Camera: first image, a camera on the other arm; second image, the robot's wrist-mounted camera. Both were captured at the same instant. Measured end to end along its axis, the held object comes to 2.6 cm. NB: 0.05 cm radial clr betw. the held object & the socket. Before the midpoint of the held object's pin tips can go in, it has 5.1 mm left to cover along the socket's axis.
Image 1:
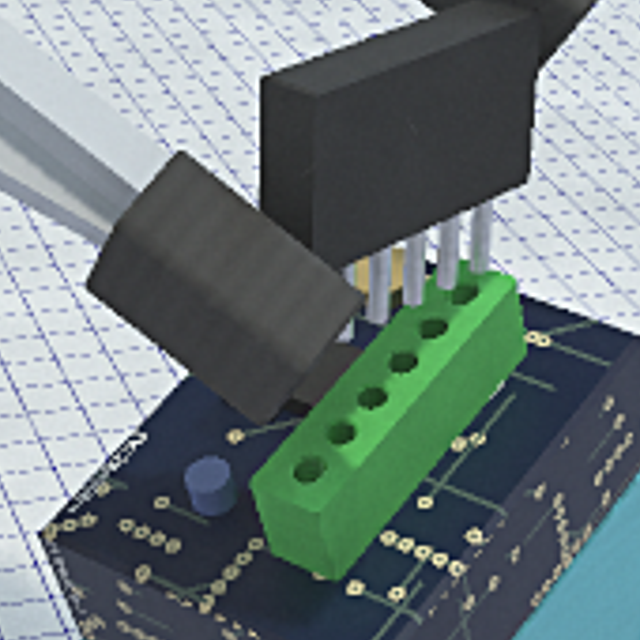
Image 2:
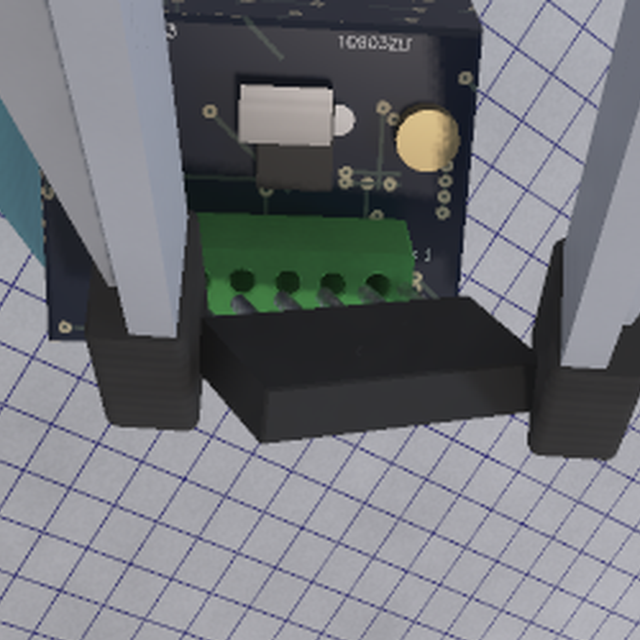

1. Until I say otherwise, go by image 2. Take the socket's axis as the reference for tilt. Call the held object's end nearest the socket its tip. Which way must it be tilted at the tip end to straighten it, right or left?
right

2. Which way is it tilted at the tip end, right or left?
left

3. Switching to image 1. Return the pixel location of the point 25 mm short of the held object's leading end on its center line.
(407, 49)

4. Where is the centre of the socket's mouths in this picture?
(387, 378)

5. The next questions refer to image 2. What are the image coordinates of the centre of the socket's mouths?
(265, 283)

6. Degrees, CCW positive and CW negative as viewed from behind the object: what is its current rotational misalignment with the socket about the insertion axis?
-4°

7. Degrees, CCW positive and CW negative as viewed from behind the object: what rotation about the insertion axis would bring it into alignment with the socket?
4°

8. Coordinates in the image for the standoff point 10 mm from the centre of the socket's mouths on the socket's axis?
(268, 323)

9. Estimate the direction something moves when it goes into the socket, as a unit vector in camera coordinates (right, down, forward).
[-0.14, -0.58, 0.80]

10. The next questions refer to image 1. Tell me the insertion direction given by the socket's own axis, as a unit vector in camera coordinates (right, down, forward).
[0.15, 0.65, 0.75]

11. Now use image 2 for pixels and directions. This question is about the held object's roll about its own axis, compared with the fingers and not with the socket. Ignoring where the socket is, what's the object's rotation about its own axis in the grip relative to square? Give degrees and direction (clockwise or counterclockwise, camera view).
3° clockwise

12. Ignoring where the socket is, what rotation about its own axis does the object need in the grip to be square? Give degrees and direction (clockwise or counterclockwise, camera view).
3° counterclockwise

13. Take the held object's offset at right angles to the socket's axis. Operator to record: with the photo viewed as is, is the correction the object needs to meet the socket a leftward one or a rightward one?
Leftward

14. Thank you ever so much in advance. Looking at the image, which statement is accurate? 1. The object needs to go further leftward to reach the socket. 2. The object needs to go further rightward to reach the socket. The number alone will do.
1

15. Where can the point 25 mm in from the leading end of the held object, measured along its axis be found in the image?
(404, 398)

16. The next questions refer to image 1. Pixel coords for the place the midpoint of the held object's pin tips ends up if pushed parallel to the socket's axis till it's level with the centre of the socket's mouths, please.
(404, 348)

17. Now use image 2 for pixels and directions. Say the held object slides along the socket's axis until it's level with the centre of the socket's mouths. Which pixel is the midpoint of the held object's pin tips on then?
(300, 278)

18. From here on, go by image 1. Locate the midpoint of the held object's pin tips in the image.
(395, 309)

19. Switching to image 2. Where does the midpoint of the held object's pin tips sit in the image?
(302, 297)

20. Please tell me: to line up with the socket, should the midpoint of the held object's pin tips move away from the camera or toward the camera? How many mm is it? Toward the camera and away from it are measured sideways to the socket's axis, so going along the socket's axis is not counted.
away, 0.3 mm

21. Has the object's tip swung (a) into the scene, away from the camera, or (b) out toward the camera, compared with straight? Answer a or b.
b

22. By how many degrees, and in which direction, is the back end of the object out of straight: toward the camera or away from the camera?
2°, away from the camera

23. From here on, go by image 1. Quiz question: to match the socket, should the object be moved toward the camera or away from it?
Toward it
